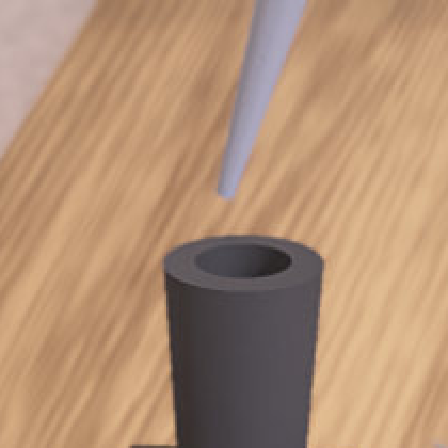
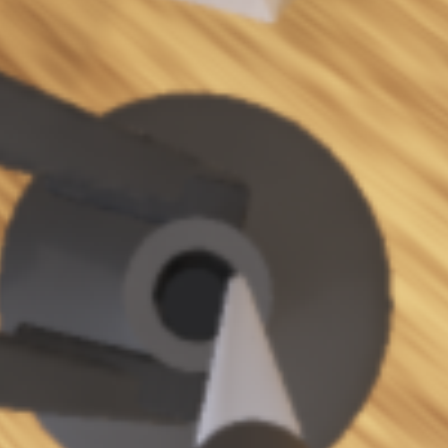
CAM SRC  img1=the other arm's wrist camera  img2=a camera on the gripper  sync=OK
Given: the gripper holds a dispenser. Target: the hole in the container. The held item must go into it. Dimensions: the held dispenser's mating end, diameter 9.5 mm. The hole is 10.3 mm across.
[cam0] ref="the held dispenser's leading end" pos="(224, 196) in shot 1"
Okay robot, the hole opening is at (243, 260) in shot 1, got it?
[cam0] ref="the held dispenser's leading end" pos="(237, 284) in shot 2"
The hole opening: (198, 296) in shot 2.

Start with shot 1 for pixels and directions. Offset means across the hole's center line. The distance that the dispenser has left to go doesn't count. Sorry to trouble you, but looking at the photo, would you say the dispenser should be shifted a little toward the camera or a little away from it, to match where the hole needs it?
toward
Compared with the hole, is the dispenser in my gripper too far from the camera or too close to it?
It's too far from the camera.
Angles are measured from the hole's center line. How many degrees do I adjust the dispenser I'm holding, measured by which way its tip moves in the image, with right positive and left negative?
18°
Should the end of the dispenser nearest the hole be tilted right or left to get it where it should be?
right
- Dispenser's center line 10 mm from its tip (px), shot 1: (255, 87)
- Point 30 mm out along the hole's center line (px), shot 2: (199, 288)
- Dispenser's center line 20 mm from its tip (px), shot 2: (242, 345)
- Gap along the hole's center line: 5 mm
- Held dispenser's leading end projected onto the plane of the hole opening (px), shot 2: (236, 286)
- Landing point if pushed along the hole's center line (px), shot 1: (224, 247)
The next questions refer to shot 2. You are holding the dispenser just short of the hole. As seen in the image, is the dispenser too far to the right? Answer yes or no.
Yes
